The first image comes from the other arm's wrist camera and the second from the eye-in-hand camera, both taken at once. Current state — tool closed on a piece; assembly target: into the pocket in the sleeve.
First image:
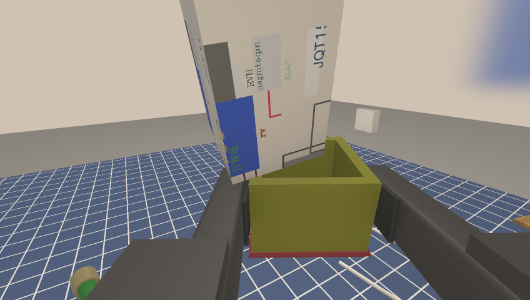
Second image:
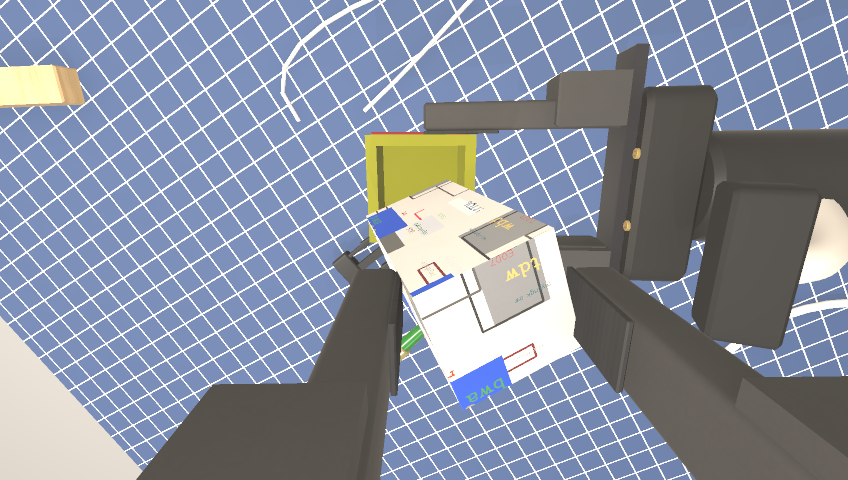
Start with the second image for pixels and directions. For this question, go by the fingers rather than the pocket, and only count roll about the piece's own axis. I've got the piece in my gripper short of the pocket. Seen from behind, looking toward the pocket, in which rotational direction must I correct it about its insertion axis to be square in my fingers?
Clockwise
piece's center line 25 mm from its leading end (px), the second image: (438, 252)
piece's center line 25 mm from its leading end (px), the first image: (258, 95)

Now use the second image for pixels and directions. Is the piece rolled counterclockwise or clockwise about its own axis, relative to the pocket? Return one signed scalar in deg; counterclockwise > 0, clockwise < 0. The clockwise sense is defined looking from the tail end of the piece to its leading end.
21.1

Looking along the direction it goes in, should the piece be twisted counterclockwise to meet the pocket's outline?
No.

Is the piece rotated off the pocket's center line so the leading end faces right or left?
left

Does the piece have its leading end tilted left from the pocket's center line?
yes

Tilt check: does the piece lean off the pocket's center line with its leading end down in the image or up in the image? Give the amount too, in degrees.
2.4° up

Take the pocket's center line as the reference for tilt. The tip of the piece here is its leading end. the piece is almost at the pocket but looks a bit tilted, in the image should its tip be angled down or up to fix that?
its tip should be angled down.
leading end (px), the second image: (422, 235)
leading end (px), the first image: (262, 142)
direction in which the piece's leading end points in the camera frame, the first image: [0.06, 0.78, 0.63]
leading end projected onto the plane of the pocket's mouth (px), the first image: (262, 156)
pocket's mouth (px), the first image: (304, 155)
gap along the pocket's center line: 7.9 mm

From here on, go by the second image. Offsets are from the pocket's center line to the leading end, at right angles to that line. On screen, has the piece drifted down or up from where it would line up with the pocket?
Down

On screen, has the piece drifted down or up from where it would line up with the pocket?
Down
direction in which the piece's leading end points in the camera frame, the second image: [-0.28, -0.30, 0.91]

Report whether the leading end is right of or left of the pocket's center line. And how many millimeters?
0.6 mm right

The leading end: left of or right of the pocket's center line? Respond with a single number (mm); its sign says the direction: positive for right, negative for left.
0.6
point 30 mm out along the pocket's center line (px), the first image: (308, 95)
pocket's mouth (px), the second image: (421, 190)
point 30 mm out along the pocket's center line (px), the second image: (421, 200)
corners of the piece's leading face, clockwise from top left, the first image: (211, 131), (283, 112), (323, 155), (232, 185)
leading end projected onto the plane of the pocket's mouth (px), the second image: (422, 231)
